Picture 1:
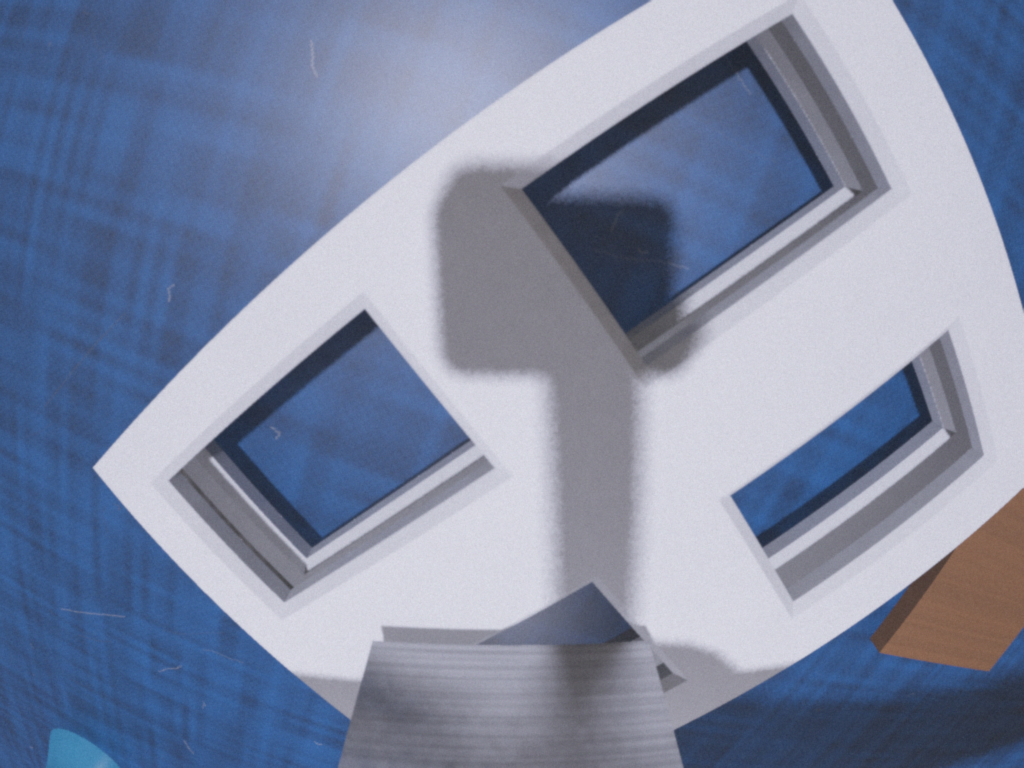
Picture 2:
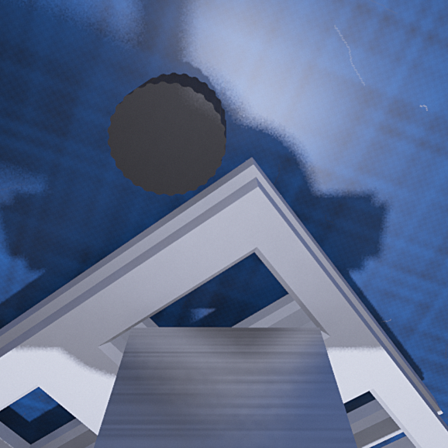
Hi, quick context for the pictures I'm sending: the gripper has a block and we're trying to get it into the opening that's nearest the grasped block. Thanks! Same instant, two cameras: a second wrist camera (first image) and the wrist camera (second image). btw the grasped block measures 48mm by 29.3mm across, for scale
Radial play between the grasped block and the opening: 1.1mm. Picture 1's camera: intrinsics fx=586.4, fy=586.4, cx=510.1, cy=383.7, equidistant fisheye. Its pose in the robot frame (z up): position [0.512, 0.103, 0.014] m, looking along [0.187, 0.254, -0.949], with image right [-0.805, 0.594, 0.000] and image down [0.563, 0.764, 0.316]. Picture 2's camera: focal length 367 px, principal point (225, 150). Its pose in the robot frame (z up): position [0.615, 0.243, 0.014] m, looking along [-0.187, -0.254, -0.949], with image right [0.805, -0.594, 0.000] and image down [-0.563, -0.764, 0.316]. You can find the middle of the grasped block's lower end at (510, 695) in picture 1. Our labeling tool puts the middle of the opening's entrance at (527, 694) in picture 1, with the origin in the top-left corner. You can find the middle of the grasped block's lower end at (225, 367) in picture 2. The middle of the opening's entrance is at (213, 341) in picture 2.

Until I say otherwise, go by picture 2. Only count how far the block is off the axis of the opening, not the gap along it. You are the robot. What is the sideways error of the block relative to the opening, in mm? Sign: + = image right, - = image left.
+3 mm

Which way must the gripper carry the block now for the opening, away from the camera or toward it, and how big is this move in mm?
Toward the camera, 5 mm.

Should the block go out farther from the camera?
No

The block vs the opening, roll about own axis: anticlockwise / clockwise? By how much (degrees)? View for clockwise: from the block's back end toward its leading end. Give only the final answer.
36 degrees clockwise

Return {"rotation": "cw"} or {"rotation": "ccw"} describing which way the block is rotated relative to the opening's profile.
{"rotation": "cw"}

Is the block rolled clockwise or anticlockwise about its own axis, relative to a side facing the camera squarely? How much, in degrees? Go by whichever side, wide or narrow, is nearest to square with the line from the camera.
0 degrees
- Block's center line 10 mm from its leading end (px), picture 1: (510, 736)
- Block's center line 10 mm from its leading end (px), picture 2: (225, 403)
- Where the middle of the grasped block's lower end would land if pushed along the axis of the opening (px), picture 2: (225, 354)
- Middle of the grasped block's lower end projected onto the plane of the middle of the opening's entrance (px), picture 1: (510, 679)
